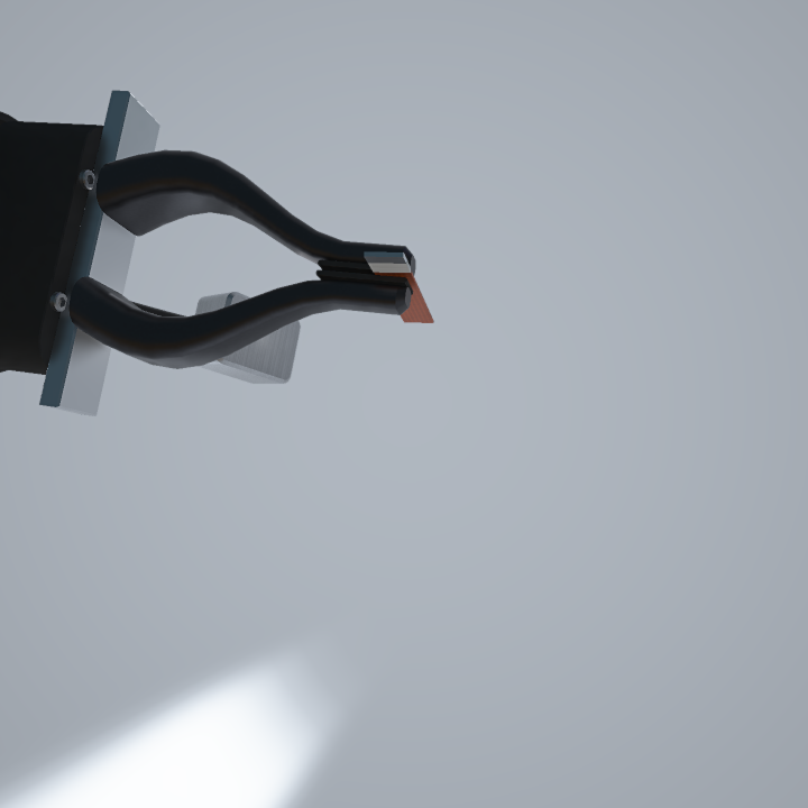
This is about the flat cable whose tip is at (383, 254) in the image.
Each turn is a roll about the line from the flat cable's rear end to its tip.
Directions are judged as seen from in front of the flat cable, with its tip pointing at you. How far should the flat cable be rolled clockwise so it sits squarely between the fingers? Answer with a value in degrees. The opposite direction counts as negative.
4
